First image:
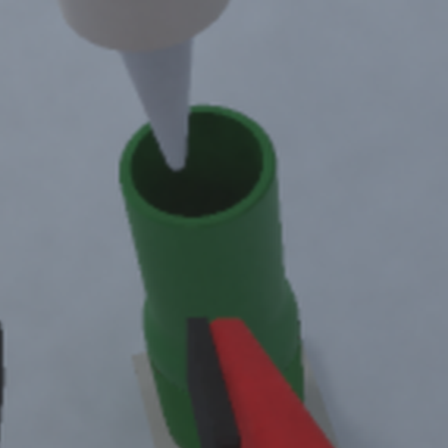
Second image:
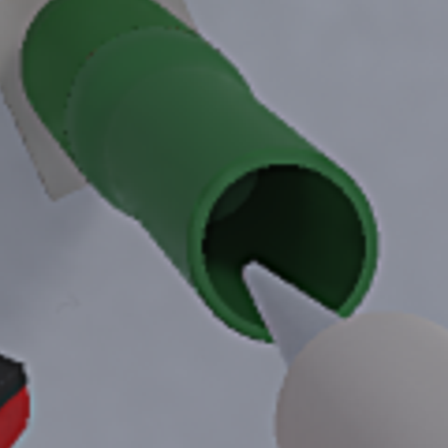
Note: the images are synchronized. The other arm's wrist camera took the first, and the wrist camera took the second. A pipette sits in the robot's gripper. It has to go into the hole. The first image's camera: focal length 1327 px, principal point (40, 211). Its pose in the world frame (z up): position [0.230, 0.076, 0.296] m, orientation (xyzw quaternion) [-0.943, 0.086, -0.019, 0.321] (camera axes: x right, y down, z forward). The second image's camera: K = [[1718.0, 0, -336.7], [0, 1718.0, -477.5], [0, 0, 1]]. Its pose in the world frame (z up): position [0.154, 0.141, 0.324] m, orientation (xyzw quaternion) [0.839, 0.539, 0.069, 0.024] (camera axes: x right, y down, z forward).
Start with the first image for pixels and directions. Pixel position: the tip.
(176, 162)

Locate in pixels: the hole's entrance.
(196, 163)

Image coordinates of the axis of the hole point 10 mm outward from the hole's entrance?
(188, 109)

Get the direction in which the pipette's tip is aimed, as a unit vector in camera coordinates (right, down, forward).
[0.19, 0.57, 0.80]

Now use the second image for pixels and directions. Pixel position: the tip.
(253, 274)

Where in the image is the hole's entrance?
(284, 247)

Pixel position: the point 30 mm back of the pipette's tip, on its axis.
(398, 438)

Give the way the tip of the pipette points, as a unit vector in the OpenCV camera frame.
[-0.01, 0.04, 1.00]

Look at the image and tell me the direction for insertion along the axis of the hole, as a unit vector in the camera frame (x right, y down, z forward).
[-0.02, 0.04, 1.00]

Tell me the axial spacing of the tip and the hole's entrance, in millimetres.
7.5 mm

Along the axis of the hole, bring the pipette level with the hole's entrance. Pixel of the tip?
(224, 242)

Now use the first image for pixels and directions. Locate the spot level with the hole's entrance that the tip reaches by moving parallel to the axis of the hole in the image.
(183, 201)

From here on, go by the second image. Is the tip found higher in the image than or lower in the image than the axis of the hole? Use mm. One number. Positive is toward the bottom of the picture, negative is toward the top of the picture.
-0.4

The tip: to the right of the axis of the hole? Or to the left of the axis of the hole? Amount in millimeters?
left, 5.7 mm

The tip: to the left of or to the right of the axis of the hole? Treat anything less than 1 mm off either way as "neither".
left

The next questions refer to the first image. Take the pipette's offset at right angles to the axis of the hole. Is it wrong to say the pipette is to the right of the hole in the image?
Yes

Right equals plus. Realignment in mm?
2.2 mm
